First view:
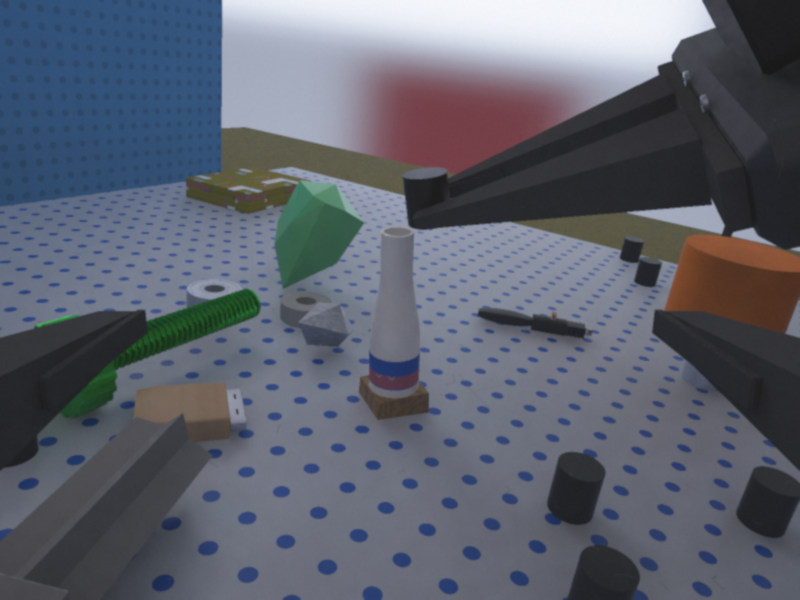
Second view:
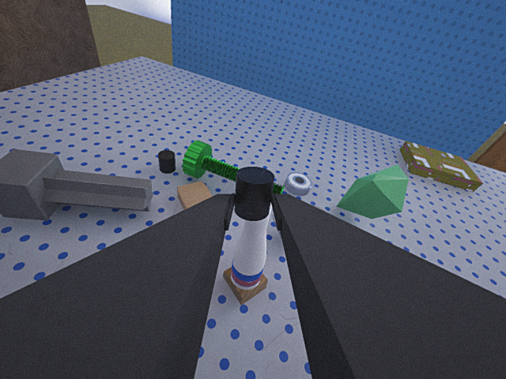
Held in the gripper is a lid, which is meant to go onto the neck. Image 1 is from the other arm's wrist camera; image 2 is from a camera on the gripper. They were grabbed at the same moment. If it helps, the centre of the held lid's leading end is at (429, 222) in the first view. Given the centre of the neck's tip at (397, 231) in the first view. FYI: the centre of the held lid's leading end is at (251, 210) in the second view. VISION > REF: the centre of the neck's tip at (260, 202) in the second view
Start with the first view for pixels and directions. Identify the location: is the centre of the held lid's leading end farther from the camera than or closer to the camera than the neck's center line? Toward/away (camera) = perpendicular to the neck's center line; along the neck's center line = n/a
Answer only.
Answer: Closer
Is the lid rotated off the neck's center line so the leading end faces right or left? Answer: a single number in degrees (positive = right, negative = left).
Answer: 8.1
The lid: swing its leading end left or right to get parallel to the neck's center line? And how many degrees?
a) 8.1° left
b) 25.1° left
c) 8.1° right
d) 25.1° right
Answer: a
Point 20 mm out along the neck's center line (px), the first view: (398, 182)
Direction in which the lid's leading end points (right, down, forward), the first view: [0.12, 0.90, 0.42]
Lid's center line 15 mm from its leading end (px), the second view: (254, 183)
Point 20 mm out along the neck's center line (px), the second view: (266, 172)
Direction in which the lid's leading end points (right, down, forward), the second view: [-0.09, 0.86, 0.50]
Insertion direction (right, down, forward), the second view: [-0.13, 0.78, 0.61]
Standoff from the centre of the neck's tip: 6.6 mm
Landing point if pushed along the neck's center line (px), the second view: (250, 220)
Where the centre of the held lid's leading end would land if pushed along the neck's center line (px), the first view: (429, 239)
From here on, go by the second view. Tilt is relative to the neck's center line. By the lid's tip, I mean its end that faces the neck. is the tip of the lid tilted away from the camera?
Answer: no
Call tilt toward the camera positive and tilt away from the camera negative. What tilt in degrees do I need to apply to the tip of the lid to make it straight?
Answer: -7.5°
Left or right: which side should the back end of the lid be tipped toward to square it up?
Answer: Right
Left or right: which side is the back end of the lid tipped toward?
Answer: Left
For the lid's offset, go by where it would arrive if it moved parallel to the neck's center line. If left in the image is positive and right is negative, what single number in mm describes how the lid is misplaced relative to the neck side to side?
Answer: +3.5 mm
